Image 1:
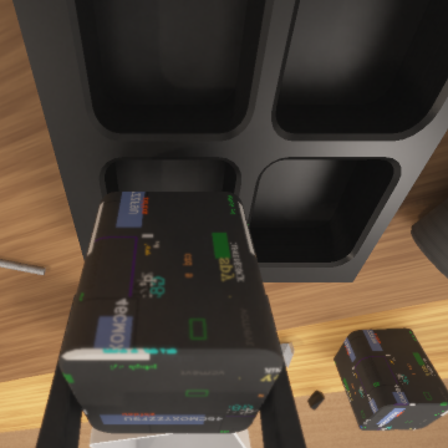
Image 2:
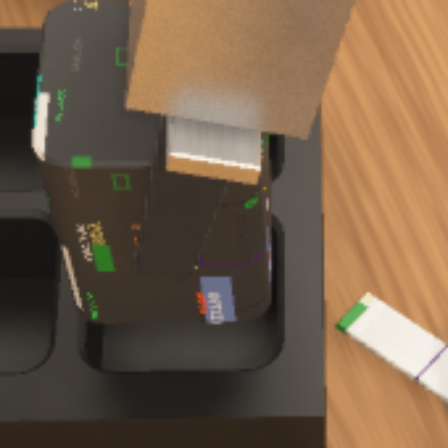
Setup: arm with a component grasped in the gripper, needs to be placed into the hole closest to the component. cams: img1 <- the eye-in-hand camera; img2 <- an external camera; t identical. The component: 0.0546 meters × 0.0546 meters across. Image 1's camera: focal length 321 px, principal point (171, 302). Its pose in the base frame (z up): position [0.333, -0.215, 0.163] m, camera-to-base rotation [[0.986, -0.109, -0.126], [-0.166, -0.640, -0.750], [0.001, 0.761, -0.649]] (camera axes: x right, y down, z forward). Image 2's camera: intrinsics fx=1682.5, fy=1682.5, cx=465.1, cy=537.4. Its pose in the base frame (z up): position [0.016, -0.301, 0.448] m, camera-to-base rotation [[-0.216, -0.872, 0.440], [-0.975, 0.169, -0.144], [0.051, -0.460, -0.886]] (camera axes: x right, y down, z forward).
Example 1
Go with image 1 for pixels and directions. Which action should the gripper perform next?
It's lined up and straight, so push it straight in.
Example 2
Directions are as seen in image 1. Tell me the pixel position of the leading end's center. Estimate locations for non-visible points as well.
(171, 248)
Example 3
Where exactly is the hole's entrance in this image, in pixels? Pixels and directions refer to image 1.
(170, 220)
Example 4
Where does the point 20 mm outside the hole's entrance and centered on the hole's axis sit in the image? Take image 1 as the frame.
(170, 248)
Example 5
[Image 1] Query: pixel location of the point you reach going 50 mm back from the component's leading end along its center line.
(171, 349)
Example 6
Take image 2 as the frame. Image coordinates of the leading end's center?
(175, 245)
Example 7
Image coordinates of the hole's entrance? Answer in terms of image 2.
(182, 287)
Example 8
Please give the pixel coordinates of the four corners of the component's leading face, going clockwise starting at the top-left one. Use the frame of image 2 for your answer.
(87, 173), (268, 172), (268, 320), (77, 323)
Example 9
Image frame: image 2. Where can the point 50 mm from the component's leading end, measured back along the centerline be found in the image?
(156, 127)
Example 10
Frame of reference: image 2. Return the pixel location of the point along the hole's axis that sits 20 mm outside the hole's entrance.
(175, 245)
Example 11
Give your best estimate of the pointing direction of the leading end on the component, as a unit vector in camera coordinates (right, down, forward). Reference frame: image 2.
[-0.05, 0.46, 0.89]
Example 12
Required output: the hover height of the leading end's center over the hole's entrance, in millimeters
19.9 mm
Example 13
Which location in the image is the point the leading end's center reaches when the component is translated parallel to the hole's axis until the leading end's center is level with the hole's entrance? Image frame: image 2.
(182, 286)
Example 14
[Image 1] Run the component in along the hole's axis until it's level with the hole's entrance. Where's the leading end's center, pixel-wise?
(170, 220)
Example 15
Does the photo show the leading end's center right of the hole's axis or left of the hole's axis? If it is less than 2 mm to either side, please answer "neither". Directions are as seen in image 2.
neither
